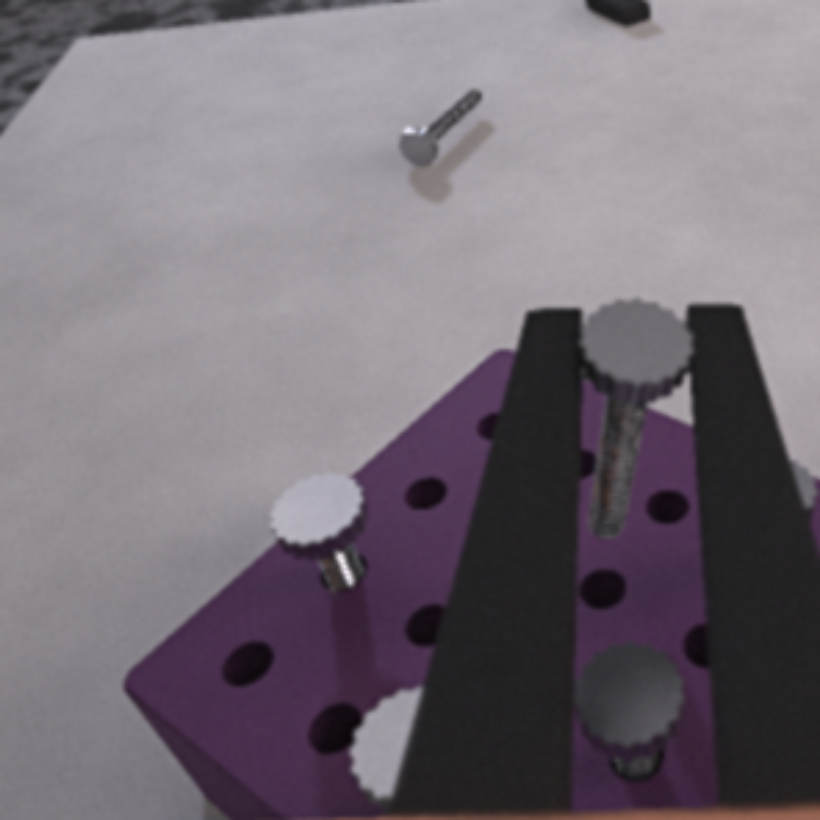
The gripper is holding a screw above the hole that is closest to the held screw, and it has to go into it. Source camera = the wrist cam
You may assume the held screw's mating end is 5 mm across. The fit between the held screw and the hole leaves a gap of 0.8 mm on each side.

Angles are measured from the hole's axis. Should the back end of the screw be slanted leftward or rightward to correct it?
It should be slanted leftward.
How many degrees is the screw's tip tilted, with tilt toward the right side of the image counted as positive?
-8.6°
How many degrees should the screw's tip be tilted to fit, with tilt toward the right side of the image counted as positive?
8.6°
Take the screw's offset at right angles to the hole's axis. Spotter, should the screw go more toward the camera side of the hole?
Yes
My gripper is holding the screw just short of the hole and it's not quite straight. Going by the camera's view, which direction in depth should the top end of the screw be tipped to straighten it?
Away from the camera
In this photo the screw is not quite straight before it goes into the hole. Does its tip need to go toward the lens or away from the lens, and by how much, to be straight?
Toward the lens, 10.3°
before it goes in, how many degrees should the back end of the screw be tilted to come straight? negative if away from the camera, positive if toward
-10.3°
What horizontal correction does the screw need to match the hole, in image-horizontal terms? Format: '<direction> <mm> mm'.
left 1.5 mm
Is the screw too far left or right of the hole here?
right
